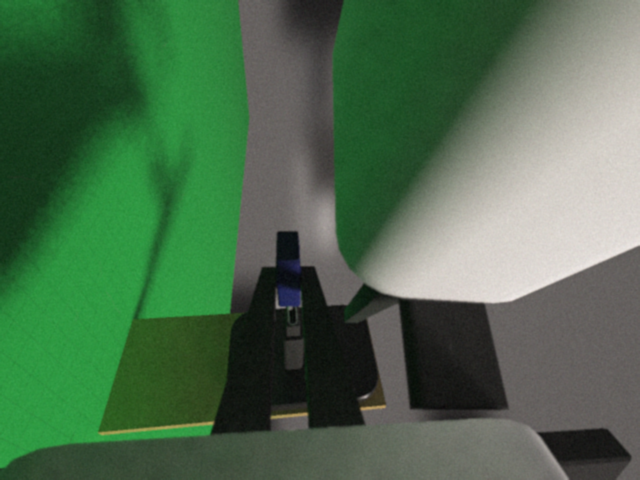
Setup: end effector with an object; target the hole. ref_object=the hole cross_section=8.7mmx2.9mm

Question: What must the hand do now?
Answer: Move the object 1 mm right and 1 mm farther from the camera. Then slide it straight in.

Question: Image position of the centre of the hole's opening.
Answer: (292, 314)

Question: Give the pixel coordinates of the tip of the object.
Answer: (289, 301)

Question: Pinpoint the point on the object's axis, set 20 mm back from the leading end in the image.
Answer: (288, 270)

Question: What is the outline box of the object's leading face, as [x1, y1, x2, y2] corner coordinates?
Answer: [286, 292, 292, 310]

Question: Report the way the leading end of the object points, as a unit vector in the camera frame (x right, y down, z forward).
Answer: [-0.05, 0.68, 0.73]

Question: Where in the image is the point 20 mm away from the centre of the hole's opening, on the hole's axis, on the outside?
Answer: (292, 287)

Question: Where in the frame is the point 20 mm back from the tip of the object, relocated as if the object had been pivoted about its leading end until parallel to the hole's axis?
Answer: (289, 270)

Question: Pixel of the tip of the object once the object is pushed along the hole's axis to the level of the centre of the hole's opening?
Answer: (289, 316)
